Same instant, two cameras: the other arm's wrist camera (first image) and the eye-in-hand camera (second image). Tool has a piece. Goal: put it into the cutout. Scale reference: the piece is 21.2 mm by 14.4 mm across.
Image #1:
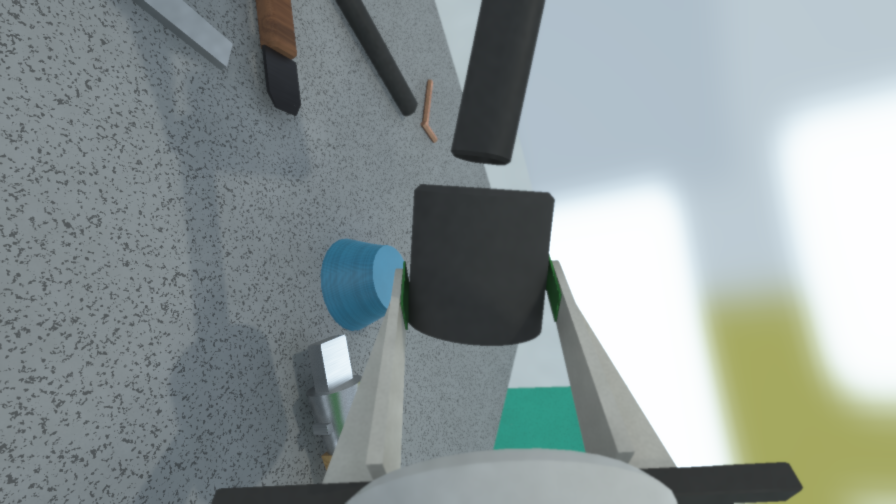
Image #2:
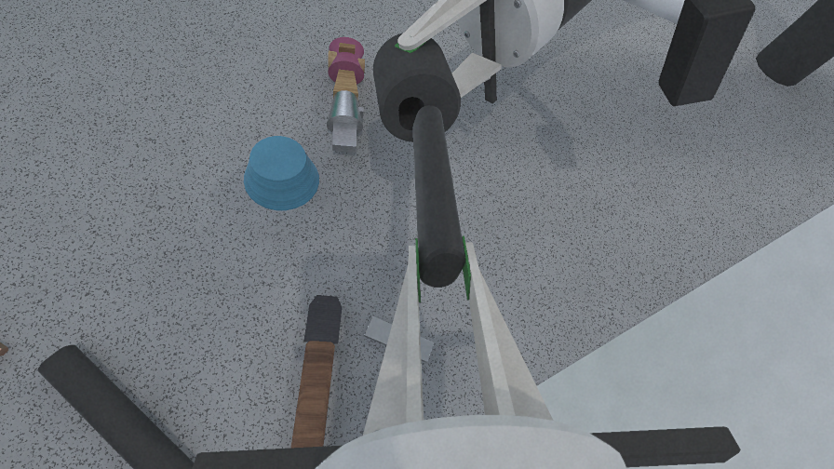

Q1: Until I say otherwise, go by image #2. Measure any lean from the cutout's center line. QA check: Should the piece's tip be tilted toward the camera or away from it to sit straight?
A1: The tip should be tilted 8° toward the camera.
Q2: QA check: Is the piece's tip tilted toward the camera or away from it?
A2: The tip is tilted 8° away from the camera.
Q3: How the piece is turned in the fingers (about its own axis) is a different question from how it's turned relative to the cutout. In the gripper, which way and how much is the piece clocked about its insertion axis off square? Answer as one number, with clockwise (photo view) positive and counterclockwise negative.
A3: 20°
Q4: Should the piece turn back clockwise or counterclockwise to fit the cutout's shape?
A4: counterclockwise
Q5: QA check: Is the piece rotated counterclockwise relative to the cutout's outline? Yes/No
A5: No
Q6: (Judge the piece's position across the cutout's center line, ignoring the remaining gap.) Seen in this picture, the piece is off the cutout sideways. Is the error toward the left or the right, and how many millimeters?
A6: Toward the right, 7.1 mm
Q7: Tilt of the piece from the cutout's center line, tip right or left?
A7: right
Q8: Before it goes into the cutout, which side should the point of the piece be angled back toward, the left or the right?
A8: It should be angled back toward the left.
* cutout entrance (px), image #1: (480, 187)
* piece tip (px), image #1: (479, 160)
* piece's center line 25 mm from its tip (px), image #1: (495, 85)
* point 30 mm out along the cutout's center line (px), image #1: (487, 99)
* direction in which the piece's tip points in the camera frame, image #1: [-0.20, 0.98, 0.06]
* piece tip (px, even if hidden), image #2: (427, 122)
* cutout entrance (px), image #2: (412, 114)
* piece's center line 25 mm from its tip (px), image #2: (429, 145)
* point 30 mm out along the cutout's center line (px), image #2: (420, 146)
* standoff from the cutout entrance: 9.2 mm
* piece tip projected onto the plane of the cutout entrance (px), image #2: (424, 113)
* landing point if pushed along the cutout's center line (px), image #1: (477, 187)
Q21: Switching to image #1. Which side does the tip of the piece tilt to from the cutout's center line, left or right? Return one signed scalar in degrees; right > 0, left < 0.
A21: -8
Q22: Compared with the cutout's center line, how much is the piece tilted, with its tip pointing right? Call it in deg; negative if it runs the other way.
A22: -8
